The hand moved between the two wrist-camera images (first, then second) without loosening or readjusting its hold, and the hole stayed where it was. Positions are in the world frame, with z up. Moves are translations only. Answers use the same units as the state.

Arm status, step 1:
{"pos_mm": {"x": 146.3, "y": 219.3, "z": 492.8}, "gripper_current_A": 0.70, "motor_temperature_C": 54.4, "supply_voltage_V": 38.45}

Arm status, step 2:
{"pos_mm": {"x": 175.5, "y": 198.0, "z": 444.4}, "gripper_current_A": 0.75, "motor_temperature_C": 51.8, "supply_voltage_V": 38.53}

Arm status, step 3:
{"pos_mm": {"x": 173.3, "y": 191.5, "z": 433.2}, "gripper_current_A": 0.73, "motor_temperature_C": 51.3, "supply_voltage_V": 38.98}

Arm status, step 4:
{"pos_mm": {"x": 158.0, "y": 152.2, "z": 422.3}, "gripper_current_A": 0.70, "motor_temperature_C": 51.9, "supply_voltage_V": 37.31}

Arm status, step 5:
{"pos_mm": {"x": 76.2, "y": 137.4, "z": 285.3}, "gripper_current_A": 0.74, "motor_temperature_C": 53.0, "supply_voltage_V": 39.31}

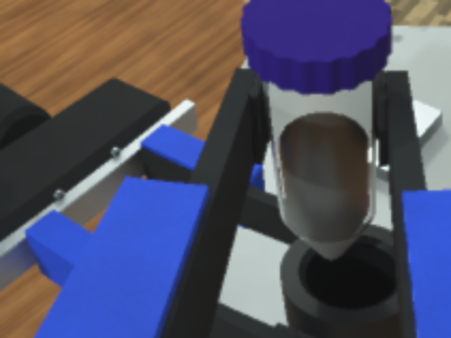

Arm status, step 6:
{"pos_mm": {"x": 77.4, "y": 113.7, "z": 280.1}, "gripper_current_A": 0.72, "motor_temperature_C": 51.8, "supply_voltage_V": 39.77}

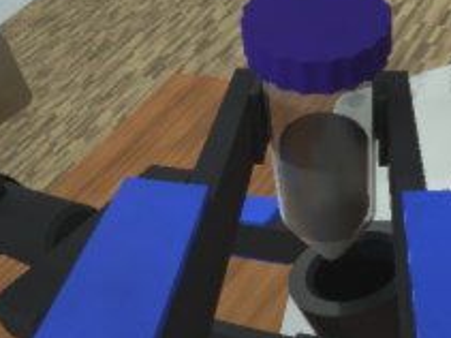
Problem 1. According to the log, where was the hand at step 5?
{"x": 76.2, "y": 137.4, "z": 285.3}
